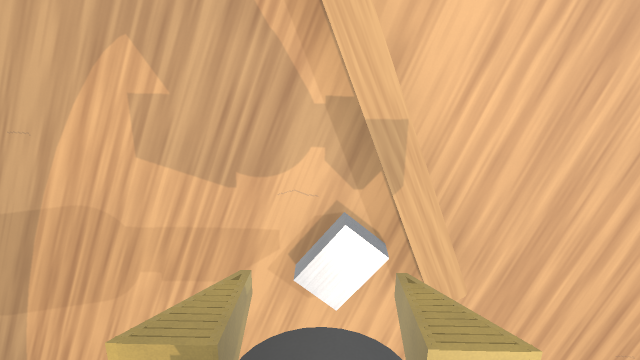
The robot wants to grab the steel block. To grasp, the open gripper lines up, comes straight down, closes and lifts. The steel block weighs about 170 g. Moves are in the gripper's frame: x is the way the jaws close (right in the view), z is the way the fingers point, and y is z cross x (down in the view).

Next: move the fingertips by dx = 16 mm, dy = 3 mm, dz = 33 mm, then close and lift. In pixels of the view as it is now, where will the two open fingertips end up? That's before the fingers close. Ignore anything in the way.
[295, 251] and [417, 253]

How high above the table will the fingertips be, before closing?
27 mm

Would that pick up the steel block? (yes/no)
no
